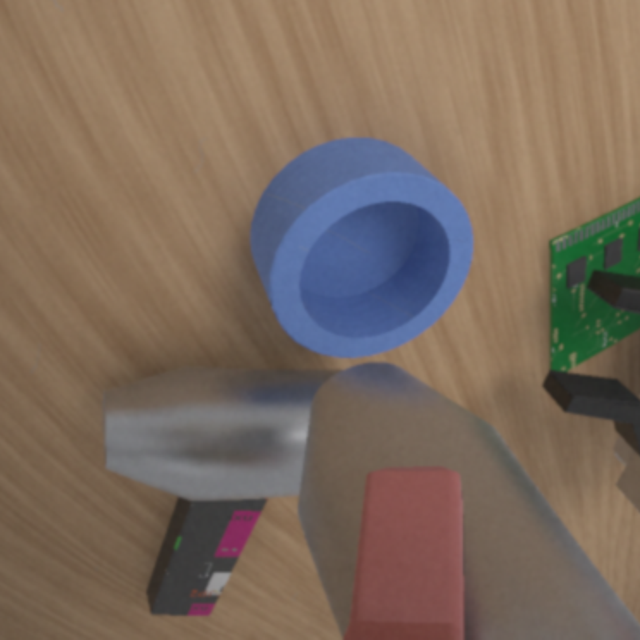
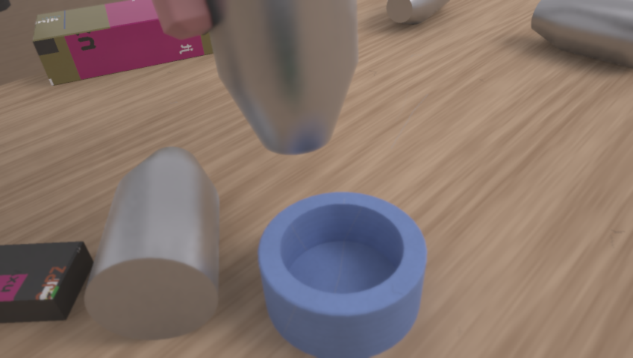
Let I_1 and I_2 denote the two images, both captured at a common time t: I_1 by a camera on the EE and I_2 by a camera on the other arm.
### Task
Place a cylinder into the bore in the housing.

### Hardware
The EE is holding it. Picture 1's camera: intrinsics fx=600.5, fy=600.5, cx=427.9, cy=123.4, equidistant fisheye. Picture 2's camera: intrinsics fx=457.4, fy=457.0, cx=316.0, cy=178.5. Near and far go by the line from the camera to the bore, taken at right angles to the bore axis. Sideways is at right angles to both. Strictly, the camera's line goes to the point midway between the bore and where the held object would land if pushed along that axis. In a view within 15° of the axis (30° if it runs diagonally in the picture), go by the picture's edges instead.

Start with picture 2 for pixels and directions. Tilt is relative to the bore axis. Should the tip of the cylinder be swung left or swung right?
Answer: It should be swung left.
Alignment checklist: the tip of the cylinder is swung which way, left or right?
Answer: right
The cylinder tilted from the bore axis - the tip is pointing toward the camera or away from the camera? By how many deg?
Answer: toward, 3°
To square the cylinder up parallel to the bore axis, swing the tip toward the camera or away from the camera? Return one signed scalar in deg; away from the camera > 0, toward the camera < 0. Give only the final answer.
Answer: +3
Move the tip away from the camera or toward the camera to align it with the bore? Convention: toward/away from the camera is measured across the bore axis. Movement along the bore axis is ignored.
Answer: toward
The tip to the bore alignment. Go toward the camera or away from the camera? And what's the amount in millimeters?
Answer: toward, 10.4 mm
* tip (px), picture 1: [363, 401]
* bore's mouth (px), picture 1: [378, 274]
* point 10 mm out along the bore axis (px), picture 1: [398, 302]
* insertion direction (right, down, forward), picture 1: [-0.44, -0.33, 0.84]
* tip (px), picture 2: [296, 135]
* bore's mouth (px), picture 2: [341, 243]
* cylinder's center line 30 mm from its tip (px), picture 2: [281, 6]
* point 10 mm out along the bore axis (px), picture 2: [340, 214]
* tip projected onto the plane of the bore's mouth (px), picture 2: [303, 218]
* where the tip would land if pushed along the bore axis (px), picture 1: [312, 306]
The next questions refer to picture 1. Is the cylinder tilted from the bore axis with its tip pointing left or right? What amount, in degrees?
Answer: right, 3°
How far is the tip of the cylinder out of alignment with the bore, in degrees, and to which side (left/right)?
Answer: 3 degrees, right
